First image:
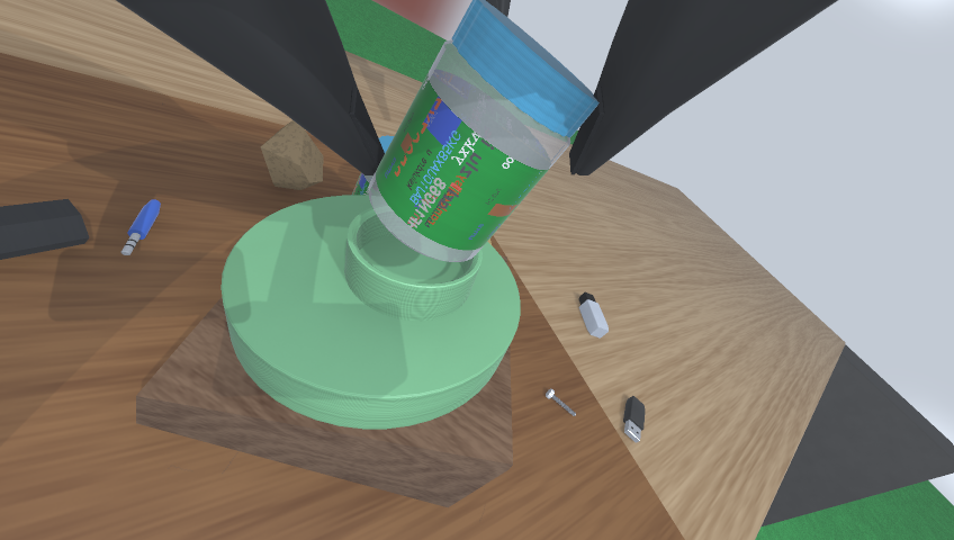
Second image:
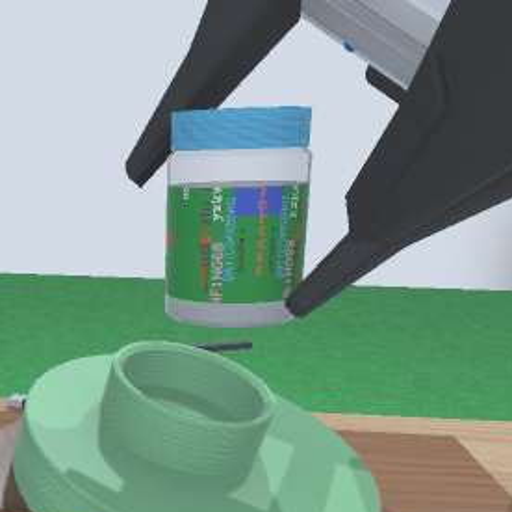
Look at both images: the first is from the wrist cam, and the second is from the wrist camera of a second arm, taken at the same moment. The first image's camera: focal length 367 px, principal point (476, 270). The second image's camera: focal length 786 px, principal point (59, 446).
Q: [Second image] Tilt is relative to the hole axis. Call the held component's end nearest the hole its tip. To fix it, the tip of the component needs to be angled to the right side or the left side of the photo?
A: It needs to be angled to the left side.

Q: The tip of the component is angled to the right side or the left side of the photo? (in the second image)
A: It is angled to the right side.

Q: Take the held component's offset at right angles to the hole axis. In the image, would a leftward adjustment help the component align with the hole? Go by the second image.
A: Yes

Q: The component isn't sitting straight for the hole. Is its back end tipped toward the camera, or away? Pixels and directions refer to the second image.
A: Away

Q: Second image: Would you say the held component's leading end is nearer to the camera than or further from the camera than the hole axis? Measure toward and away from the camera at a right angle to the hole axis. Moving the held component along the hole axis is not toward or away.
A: Further
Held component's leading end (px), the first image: (425, 218)
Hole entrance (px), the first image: (418, 239)
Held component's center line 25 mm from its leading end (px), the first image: (460, 168)
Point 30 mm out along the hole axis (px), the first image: (431, 182)
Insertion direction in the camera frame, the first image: [-0.28, 0.74, 0.61]
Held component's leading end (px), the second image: (231, 314)
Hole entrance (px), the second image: (194, 379)
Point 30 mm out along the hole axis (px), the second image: (221, 303)
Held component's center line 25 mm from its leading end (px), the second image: (234, 244)
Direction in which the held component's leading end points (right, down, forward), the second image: [0.03, 0.94, 0.35]
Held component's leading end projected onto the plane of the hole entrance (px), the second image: (211, 368)
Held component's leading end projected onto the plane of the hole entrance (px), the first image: (415, 261)
